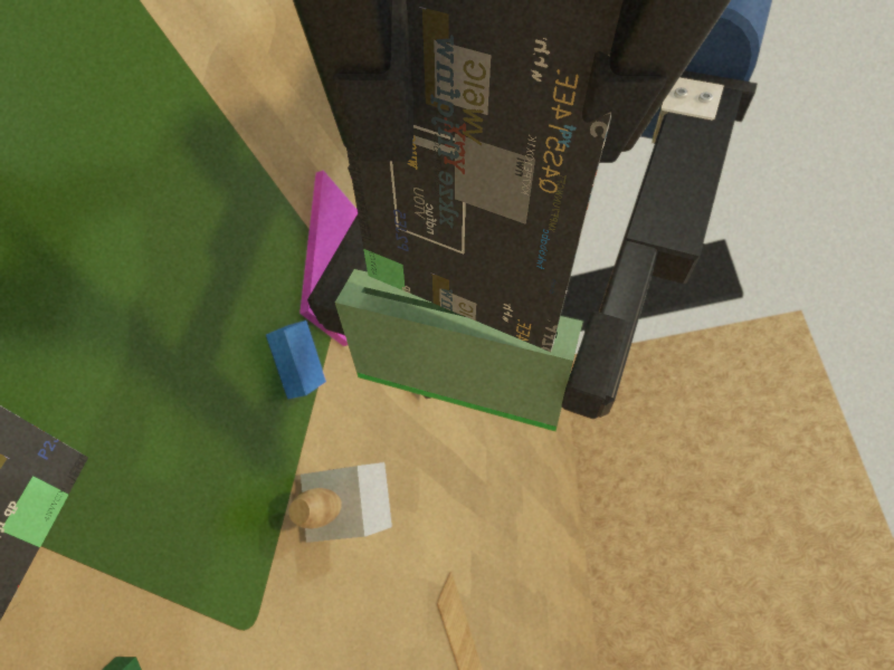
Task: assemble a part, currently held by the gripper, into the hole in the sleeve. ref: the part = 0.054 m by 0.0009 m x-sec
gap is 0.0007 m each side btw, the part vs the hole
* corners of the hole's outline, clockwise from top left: [364, 286], [557, 332], [555, 338], [361, 292]
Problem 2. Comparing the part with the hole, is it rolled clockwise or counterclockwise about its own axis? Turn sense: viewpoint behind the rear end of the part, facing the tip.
clockwise
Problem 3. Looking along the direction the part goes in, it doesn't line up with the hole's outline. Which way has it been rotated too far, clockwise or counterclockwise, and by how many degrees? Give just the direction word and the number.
clockwise 10
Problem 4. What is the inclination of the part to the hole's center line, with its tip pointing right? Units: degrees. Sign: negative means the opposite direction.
-2
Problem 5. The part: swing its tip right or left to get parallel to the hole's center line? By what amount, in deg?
right, 2 degrees
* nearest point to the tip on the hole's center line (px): [455, 303]
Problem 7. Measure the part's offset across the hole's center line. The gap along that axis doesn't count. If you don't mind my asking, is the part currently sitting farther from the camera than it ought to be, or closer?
closer
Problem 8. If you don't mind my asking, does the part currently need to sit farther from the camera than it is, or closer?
farther
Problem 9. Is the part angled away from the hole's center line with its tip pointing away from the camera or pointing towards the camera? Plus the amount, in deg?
away, 1 degree
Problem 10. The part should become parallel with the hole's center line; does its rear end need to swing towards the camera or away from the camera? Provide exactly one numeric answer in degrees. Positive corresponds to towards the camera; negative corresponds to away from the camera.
-1
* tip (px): [455, 311]
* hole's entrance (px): [455, 311]
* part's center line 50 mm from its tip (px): [457, 149]
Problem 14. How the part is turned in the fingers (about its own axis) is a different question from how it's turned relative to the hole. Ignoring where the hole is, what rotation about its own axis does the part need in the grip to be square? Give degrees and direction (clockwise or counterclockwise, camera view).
28° counterclockwise
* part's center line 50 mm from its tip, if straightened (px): [448, 148]
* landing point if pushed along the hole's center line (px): [455, 319]
